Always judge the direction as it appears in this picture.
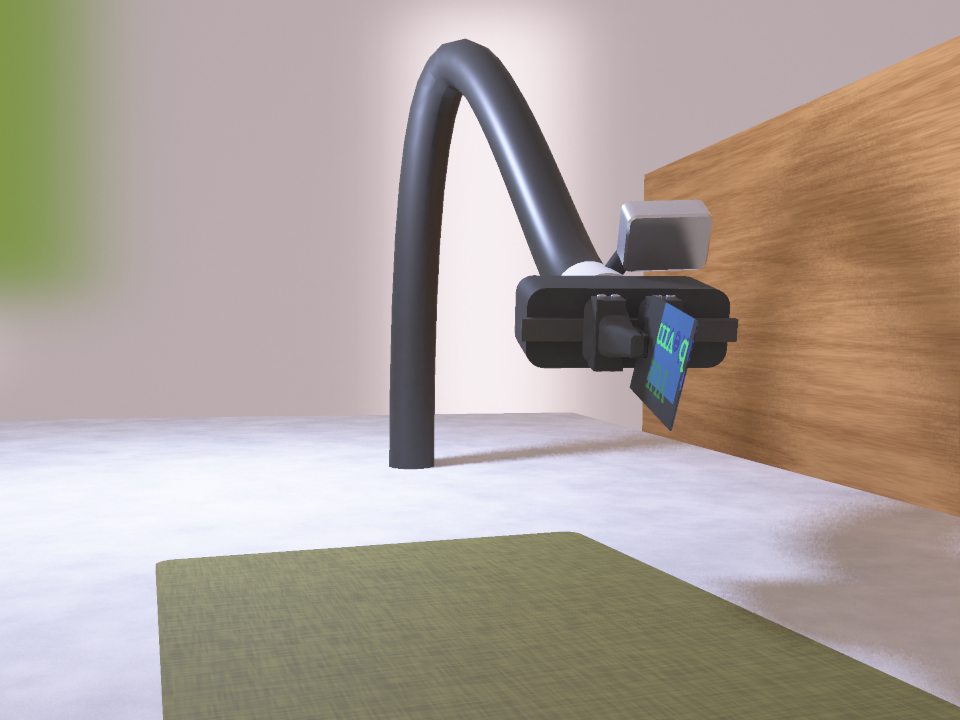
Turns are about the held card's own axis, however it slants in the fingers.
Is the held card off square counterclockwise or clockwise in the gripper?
Clockwise
